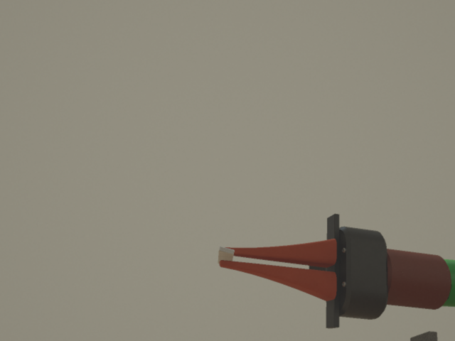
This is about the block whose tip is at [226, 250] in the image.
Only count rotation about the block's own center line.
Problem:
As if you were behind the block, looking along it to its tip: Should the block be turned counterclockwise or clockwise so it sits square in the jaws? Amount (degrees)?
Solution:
11° clockwise
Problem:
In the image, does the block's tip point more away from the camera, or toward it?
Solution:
Toward
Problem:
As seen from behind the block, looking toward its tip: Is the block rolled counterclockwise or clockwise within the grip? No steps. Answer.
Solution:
Counterclockwise
